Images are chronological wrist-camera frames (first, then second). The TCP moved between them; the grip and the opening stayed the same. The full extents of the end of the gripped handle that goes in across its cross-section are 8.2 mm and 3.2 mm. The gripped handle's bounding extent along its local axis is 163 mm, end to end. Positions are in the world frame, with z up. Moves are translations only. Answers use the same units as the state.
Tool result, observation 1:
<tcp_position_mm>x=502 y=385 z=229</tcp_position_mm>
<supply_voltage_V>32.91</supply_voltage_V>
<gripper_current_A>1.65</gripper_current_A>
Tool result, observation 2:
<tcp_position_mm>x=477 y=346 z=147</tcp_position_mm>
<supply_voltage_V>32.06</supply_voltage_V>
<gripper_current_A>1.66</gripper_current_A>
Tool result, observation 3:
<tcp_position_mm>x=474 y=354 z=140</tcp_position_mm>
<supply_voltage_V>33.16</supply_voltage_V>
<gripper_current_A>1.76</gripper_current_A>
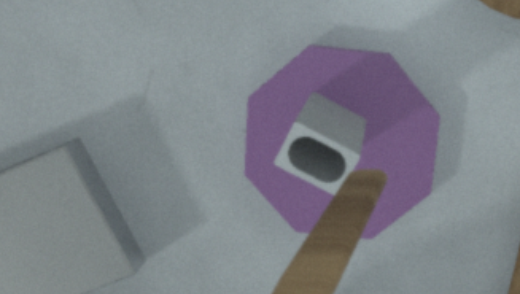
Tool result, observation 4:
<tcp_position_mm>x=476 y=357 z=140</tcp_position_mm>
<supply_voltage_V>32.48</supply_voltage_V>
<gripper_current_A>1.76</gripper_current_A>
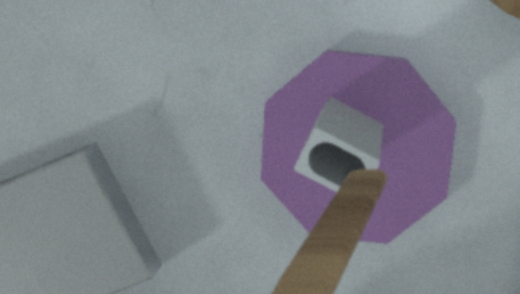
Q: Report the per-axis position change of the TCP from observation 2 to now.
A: x=-1 y=11 z=-7
